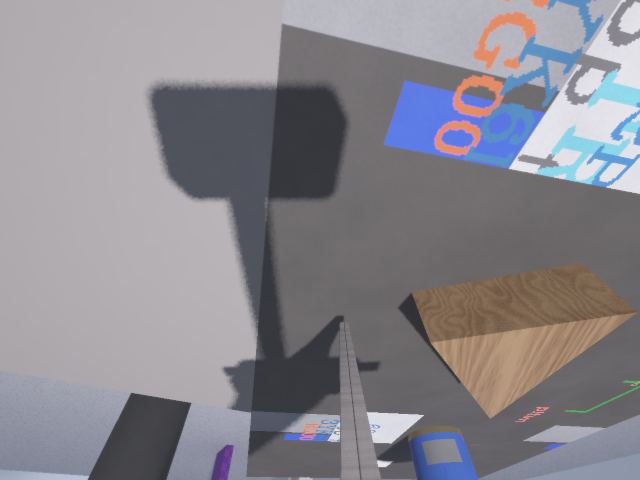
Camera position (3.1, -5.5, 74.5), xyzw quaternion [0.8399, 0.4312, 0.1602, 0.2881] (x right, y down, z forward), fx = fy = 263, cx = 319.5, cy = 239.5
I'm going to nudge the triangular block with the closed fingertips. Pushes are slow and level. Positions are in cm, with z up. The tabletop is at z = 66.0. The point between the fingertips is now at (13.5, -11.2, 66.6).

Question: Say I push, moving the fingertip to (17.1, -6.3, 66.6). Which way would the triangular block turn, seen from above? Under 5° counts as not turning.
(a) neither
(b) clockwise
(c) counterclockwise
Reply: b
